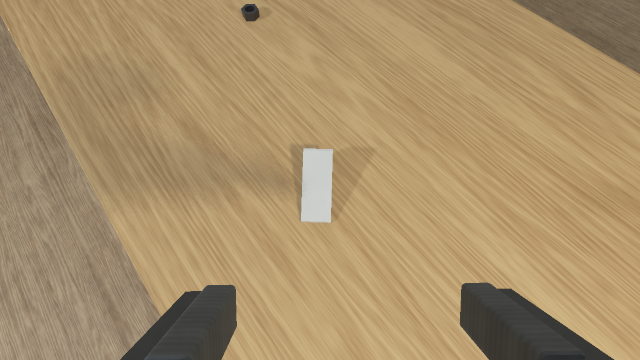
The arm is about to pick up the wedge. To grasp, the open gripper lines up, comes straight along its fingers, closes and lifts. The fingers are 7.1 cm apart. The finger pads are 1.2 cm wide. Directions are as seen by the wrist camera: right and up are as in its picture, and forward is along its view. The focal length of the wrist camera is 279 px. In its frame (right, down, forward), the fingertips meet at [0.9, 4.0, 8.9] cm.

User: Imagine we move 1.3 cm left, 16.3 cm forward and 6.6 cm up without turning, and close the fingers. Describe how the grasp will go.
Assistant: It's held firmly, and lifts cleanly.
